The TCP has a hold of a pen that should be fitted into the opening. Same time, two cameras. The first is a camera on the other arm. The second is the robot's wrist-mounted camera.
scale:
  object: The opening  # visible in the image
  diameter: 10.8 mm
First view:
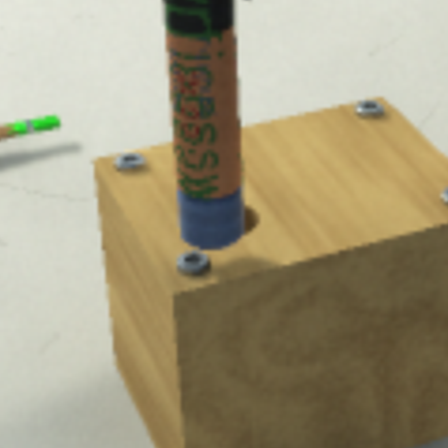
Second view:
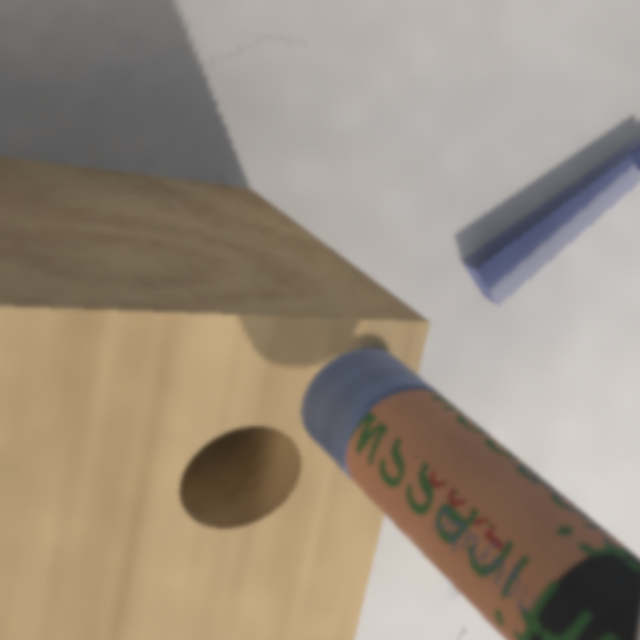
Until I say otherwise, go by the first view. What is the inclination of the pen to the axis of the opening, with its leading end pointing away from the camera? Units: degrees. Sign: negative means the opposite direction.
0
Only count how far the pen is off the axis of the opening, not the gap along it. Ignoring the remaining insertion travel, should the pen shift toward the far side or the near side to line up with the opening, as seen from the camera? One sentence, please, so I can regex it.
It should shift toward the far side.
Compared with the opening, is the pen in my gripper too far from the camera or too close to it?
It's too close to the camera.
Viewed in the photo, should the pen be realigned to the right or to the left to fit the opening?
Right
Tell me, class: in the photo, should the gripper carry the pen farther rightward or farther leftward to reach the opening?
It should carry it farther rightward.
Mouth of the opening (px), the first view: (228, 220)
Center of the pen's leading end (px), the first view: (212, 235)
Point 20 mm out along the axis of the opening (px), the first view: (222, 118)
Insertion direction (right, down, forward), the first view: [0.01, 0.87, 0.49]
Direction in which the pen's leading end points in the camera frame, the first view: [0.01, 0.87, 0.49]
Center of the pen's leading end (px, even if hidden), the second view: (353, 395)
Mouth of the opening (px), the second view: (242, 477)
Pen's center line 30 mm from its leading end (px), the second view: (527, 557)
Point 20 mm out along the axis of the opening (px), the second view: (333, 588)
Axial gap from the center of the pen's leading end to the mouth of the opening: 4.9 mm
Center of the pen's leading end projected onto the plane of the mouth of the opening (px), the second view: (330, 374)
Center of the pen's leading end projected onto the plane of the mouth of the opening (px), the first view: (214, 261)
